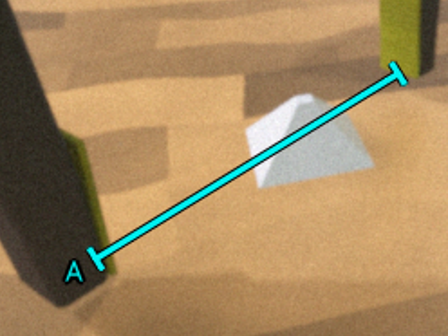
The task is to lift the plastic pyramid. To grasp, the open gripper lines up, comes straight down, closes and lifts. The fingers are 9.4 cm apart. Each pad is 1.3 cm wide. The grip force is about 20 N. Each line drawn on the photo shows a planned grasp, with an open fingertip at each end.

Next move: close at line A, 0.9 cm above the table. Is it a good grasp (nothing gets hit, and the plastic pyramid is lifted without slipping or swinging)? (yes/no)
no
